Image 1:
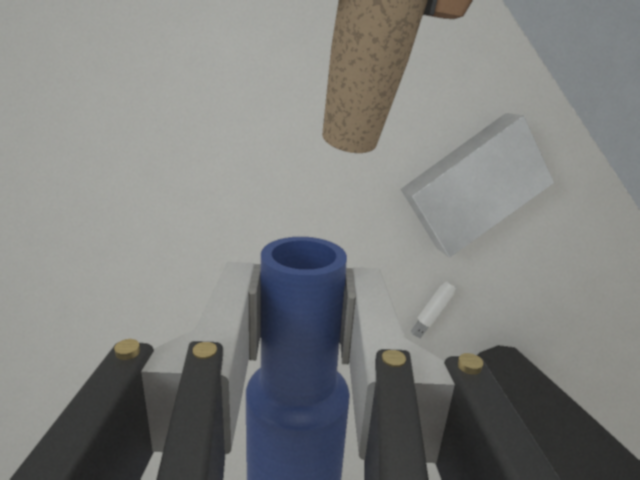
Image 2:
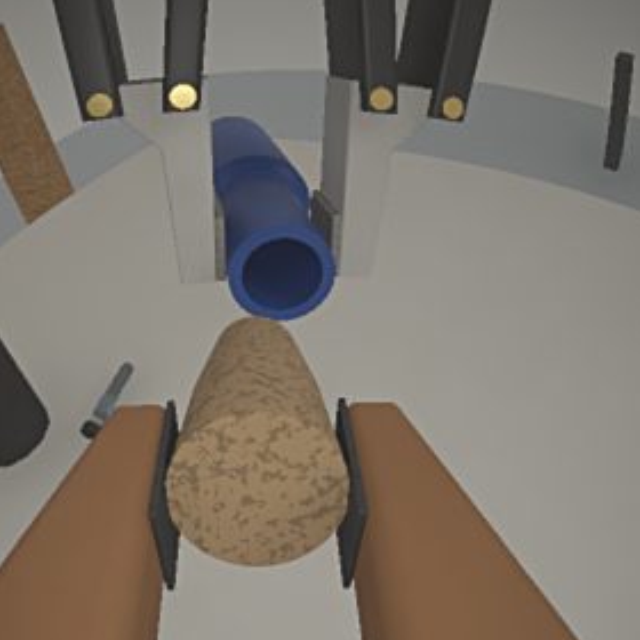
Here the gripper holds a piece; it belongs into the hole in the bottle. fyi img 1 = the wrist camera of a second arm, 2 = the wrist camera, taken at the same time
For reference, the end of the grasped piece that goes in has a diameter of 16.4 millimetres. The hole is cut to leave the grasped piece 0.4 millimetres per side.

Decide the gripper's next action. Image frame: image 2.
Swing the piece's tail end 2 degrees right and 16 degrees farther from the camera, pivoting on its leading end. Move the piece 9 mm right and 4 mm farther from the camera. Then push it straight in.
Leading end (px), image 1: (349, 138)
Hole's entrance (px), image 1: (303, 254)
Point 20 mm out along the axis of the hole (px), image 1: (307, 181)
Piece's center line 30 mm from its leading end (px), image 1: (381, 2)
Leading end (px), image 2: (255, 355)
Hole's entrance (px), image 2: (282, 275)
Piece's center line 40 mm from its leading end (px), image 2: (257, 494)
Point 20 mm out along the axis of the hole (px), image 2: (300, 322)
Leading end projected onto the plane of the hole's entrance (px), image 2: (236, 273)
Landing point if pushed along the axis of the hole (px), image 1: (340, 257)
